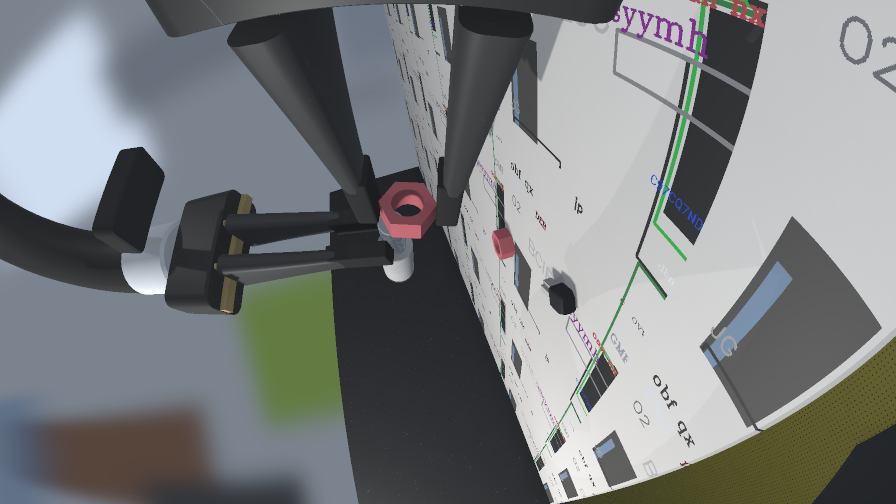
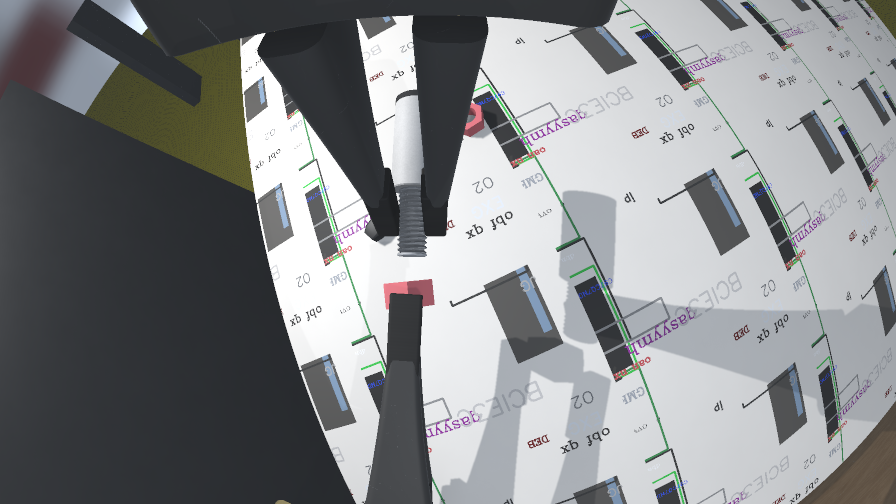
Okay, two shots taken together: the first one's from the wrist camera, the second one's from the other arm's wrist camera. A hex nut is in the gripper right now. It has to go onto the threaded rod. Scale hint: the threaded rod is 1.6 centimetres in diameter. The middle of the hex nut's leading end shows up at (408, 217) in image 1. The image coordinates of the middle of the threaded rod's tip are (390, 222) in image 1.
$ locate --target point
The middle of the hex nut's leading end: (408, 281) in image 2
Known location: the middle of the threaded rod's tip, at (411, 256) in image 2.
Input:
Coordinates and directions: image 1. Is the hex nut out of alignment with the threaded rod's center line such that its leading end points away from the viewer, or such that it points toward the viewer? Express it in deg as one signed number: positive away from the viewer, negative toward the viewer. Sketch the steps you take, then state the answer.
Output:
If it were straight, the hex nut would be seen about 26° from end-on
It's seen about 32° from end-on
Its back end leans 32 - 26 = 6° away from the viewer, so its leading end points toward the viewer
Answer: -6
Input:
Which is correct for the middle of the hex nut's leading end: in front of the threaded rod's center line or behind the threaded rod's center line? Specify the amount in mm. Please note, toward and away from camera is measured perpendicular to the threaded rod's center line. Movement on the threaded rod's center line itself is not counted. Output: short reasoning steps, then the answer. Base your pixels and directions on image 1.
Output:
Image 1: leading end at (408, 217), threaded rod at (390, 222)
Image 2: leading end at (408, 281), threaded rod at (411, 256)
Let g be the gap along the axis, d the offset away from image 1's camera, and s the offset to the right in image 1
s ≈ 9.8 mm
In image 1 it looks 1.2 mm out along the axis: 0.42 g + 0.9 d - 0.05 s = 1.2
In image 2 it looks 13.6 mm out along the axis: 1.0 g - 0.02 d + 0.07 s = 13.6
Solving: g = 12.8 mm, d = -4.1 mm
Answer: 4.1 mm in front
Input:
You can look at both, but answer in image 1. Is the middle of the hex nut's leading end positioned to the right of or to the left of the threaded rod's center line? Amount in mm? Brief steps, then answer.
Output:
Leading end at (408, 217), threaded rod at (390, 222)
Gap along the axis ≈ 12.9 mm
Pushed straight on, it lands at (408, 226)
Its miss has a component of 17.3 px to the right
Scale that way ≈ 1.76 px/mm
Offset = 17.3 / 1.76 = 9.8 mm
Answer: 9.8 mm right
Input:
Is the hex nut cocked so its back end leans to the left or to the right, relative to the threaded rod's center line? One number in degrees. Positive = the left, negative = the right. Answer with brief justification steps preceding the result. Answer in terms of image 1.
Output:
Leading end at (408, 217)
10 mm back along its center line: (407, 206)
If it were straight, that would be at (407, 208)
The difference has a component of 0.6 px to the right
At about 1.97 px/mm, that's 0.6 / 1.97 = 0.3 mm
Its back end leans asin(0.3 / 10) = 2° that way, so its leading end points to the left
Answer: -2
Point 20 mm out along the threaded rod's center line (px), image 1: (387, 206)
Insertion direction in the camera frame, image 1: [-0.07, 0.33, 0.94]
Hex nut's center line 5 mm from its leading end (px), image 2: (409, 290)
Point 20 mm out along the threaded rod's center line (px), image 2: (411, 295)
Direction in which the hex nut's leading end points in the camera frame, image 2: [-0.10, -0.99, 0.07]
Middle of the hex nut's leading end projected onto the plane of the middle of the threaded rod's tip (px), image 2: (408, 257)
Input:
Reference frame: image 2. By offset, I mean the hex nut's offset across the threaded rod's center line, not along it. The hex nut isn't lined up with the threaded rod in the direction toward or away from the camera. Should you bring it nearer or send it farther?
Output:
Nearer
